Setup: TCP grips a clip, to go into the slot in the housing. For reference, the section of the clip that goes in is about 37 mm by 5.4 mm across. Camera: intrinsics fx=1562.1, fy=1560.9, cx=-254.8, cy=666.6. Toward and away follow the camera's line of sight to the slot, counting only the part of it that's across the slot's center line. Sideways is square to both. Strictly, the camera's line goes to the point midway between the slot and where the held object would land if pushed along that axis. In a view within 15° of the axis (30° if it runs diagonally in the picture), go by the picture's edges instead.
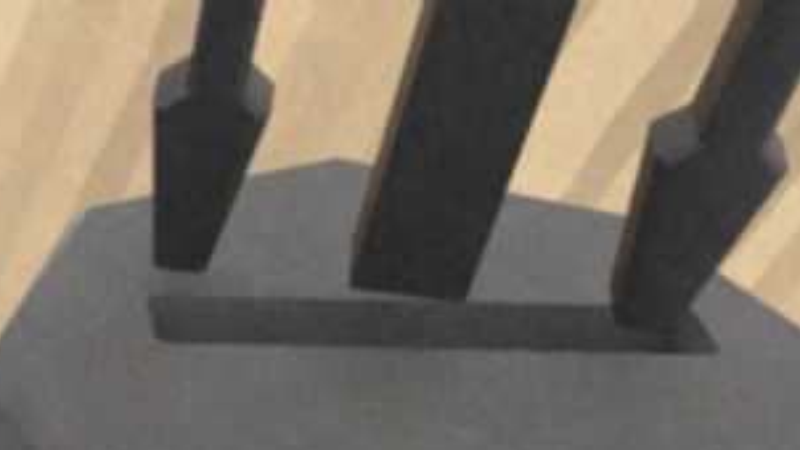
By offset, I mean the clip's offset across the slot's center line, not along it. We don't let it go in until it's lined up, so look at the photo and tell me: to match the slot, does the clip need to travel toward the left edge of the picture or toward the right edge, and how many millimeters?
Toward the right edge, 2.4 mm
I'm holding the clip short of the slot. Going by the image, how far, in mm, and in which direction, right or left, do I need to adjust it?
2.4 mm, right
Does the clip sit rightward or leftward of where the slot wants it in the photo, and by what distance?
Leftward, 2.4 mm
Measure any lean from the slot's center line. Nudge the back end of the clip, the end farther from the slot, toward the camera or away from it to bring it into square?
Away from it
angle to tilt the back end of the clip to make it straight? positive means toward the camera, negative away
-4°
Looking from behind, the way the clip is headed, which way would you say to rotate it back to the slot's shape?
Counterclockwise.
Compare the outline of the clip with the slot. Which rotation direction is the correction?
Counterclockwise
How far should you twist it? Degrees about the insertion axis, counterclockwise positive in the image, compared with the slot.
+13
